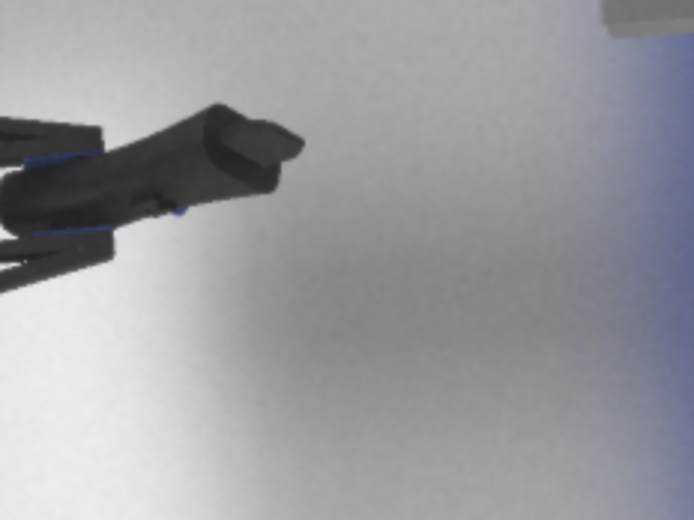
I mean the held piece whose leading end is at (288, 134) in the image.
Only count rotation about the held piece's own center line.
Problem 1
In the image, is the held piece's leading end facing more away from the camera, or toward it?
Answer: Toward
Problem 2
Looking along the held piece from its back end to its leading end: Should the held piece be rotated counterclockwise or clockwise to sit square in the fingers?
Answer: Clockwise
